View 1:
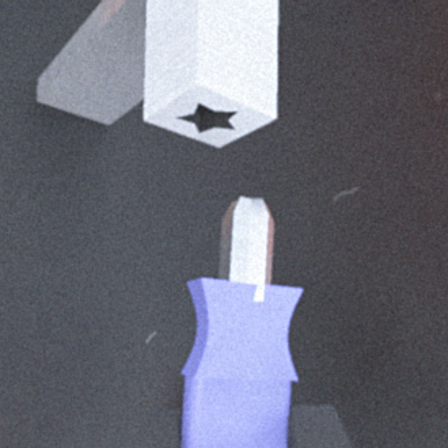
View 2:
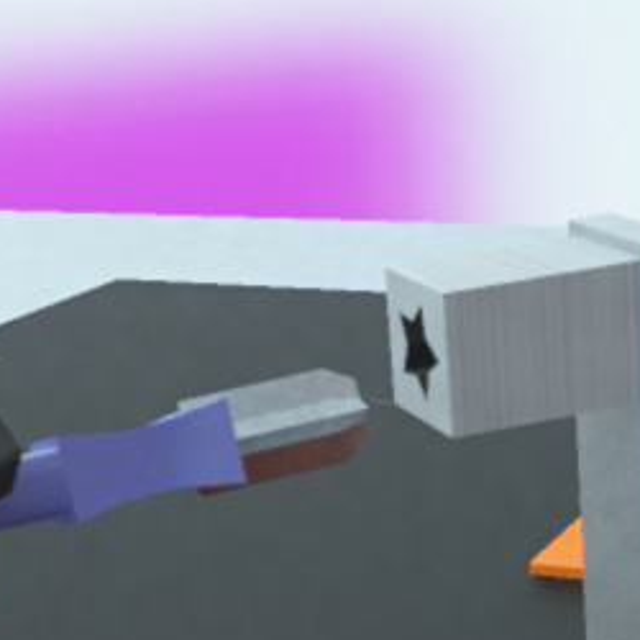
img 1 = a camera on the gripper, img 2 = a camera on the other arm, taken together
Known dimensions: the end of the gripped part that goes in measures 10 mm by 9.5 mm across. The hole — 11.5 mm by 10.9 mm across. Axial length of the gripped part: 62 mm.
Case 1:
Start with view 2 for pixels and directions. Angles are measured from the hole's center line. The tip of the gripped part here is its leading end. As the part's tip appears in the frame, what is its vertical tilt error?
Tip tilted up

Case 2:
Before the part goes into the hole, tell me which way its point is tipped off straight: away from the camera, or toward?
Toward

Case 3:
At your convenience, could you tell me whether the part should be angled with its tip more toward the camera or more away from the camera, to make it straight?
Away

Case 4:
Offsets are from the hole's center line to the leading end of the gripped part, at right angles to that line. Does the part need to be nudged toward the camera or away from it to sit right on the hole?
Away from it

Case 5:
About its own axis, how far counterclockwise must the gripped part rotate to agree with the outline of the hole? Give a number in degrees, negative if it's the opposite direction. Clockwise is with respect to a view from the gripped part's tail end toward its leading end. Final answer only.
-17.6

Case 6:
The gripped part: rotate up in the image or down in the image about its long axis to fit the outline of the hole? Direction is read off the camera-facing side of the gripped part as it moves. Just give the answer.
down

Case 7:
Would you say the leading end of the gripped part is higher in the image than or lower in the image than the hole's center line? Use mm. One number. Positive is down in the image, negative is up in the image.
5.1

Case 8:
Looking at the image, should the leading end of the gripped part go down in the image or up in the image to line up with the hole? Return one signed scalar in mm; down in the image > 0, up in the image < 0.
-5.1
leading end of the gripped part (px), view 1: (250, 201)
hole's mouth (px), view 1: (209, 119)
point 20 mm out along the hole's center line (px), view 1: (207, 233)
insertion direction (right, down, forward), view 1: [0.01, -1.00, 0.06]
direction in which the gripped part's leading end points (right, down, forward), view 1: [0.06, -1.00, 0.03]
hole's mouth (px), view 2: (417, 350)
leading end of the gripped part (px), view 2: (358, 410)
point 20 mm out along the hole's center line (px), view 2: (247, 381)
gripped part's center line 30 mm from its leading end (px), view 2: (82, 475)
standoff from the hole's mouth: 11.6 mm
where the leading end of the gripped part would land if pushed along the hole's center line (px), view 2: (460, 391)
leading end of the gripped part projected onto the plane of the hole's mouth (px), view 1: (250, 142)
